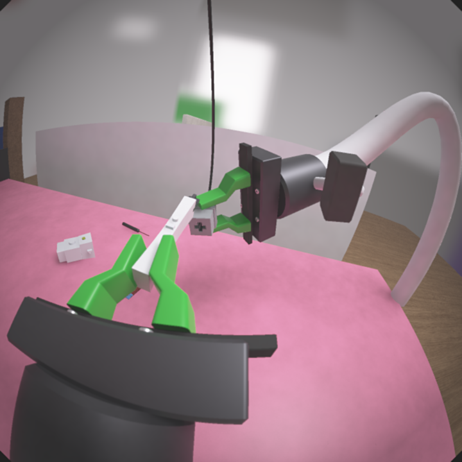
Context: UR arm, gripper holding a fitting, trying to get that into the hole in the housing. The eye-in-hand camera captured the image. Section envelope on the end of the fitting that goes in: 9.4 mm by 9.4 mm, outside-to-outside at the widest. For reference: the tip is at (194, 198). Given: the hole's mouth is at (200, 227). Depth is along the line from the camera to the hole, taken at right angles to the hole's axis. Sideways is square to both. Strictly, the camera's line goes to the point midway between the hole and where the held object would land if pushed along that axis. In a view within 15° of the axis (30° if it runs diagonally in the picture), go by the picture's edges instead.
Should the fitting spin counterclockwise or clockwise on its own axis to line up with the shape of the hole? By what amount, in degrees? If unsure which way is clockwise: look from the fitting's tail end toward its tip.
Hard to tell from this view: probably between 5° clockwise and 24° counterclockwise. A closer look or another angle would help.
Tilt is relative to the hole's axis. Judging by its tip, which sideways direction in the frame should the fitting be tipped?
Left
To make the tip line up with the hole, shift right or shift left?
right
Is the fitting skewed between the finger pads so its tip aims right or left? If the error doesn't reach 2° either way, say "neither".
right
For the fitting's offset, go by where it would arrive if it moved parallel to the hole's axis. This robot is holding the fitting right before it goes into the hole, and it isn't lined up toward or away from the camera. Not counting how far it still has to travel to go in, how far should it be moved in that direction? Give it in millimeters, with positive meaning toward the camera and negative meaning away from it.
-26.6 mm
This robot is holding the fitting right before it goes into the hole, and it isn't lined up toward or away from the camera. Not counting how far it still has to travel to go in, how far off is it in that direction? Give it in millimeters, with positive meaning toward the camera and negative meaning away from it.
+26.6 mm
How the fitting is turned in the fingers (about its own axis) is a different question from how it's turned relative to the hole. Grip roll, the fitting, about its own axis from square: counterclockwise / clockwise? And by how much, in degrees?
Can't tell exactly from this view: probably between 21° clockwise and 9° counterclockwise. A closer look or another angle would help.
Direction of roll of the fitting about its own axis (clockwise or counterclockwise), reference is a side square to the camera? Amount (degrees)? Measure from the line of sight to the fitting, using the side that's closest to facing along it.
Unclear from this view: somewhere between 8° counterclockwise and 37° counterclockwise. A closer look or another angle would help.
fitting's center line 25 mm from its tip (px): (182, 215)
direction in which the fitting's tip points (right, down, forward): [0.18, -0.60, 0.78]
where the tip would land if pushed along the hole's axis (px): (194, 198)
